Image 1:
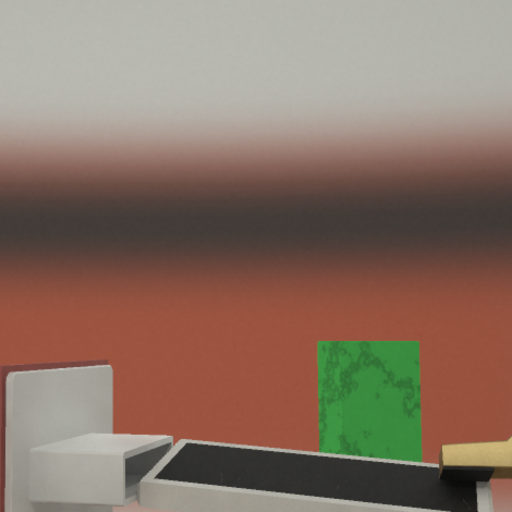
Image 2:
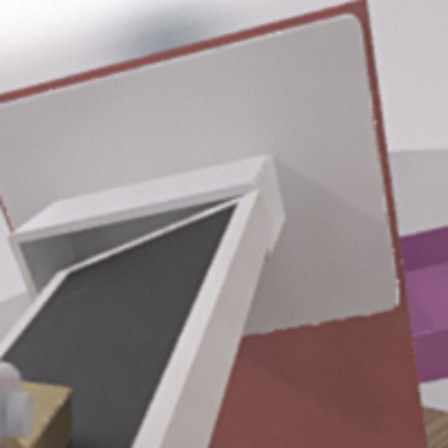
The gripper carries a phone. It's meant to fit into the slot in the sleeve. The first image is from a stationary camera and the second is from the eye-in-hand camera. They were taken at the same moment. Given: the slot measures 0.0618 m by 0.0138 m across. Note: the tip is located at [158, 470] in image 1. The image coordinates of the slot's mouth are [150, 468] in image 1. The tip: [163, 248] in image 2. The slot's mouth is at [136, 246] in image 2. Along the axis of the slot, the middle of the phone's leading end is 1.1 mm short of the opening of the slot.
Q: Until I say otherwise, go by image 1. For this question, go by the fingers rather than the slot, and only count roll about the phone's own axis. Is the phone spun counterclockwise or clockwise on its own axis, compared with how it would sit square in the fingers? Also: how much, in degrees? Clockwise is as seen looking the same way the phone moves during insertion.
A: counterclockwise, 30°

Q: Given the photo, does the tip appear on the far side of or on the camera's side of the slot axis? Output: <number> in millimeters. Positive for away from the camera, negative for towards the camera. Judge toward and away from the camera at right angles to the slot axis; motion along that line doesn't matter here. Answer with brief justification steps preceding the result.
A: Image 1: tip at [158, 470], slot at [150, 468]
Image 2: tip at [163, 248], slot at [136, 246]
Let g be the gap along the axis, d the offset away from image 1's camera, and s the offset downward in image 1
s ≈ 0.5 mm
In image 1 it looks 3.1 mm out along the axis: 0.96 g + 0.28 d = 3.1
In image 2 it looks -4.4 mm out along the axis: 0.38 g - 0.71 d + 0.59 s = -4.4
Solving: g = 1.1 mm, d = 7.2 mm
Final answer: 7.2

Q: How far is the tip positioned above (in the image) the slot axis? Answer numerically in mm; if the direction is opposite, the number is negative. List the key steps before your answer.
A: Tip at [158, 470], slot at [150, 468]
Gap along the axis ≈ 1.1 mm
Pushed straight in, it lands at [155, 469]
Its miss has a component of 1.3 px down in the image
Scale that way ≈ 2.7 px/mm
Offset = 1.3 / 2.7 = 0.5 mm
Final answer: -0.5

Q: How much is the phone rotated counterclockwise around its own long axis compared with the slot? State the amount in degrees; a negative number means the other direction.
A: 10

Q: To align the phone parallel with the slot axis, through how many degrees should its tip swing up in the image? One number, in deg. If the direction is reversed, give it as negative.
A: -4

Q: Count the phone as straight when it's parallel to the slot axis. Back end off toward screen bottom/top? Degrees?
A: Toward screen bottom, 4°
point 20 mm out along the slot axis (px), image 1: [202, 470]
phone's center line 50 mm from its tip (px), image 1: [290, 484]
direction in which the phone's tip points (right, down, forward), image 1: [-0.95, -0.04, 0.31]
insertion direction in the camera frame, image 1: [-0.95, 0.03, 0.31]
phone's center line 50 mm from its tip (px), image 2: [113, 334]
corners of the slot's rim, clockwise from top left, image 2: [17, 243], [247, 193], [260, 250], [37, 294]
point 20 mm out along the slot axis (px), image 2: [115, 271]
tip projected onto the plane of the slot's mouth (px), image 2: [164, 246]
